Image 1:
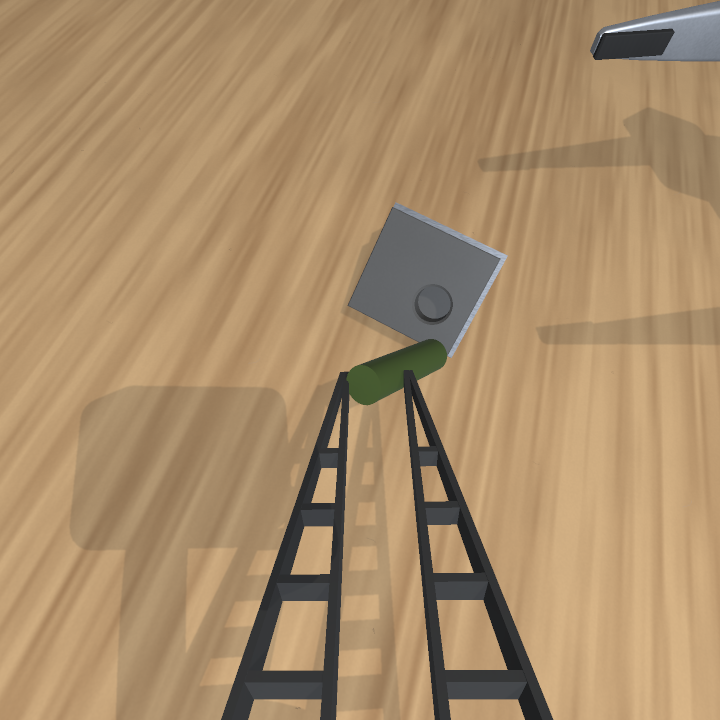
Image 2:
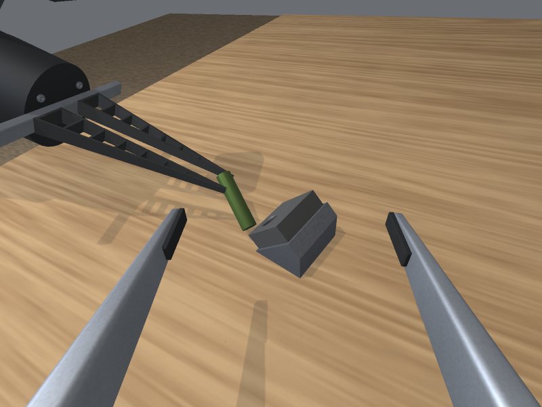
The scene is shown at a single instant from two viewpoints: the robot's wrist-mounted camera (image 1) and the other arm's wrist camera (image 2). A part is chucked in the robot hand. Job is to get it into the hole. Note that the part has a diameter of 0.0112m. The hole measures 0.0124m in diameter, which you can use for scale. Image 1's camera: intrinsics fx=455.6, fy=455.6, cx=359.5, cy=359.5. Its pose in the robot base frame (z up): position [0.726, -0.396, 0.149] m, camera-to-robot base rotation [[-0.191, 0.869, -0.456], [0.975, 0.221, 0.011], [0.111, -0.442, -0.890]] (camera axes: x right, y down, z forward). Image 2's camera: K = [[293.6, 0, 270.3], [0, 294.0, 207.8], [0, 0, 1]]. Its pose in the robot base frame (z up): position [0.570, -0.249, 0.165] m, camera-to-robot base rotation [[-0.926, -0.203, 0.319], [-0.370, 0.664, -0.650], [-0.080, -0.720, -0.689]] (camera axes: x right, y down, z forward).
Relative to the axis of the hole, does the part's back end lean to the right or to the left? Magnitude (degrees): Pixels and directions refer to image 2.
right, 10 degrees
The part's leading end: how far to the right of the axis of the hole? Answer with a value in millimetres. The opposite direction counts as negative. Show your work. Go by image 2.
Leading end at (249, 227), hole at (269, 220)
Gap along the axis ≈ 2.9 mm
Pushed straight in, it lands at (252, 230)
Its miss has a component of 20.4 px to the left
Scale that way ≈ 1.43 px/mm
Offset = 20.4 / 1.43 = 14.3 mm
Answer: -14.3
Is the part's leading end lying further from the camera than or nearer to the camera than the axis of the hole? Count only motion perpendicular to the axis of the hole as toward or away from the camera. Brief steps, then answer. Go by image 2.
Leading end at (249, 227), hole at (269, 220)
Gap along the axis ≈ 2.9 mm
Pushed straight in, it lands at (252, 230)
Its miss has a component of 2.4 px further from the camera
Scale that way ≈ 0.26 px/mm
Offset = 2.4 / 0.26 = 9.2 mm
Answer: further
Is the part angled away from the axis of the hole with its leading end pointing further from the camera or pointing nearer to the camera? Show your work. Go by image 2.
If it were straight, the part would be seen about 81° from end-on
It's seen about 97° from end-on
Its back end leans 97 - 81 = 16° further from the camera, so its leading end points nearer to the camera
Answer: nearer
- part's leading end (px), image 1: (432, 354)
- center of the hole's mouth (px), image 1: (432, 304)
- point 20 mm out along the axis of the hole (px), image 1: (425, 310)
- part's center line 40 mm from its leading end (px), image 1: (369, 382)
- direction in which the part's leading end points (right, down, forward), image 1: [0.56, -0.20, 0.81]
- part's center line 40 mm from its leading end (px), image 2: (225, 178)
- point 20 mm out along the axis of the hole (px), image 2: (252, 196)
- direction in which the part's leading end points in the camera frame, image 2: [0.46, 0.88, -0.14]
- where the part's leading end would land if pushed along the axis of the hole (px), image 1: (432, 353)
